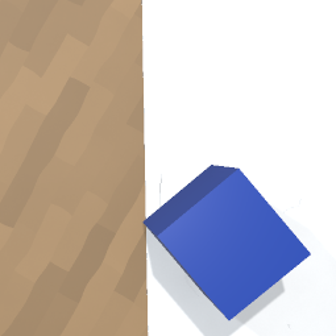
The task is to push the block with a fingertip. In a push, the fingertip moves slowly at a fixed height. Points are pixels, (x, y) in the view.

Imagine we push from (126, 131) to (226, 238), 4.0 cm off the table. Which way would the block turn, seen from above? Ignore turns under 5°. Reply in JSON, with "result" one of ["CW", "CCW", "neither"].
{"result": "neither"}
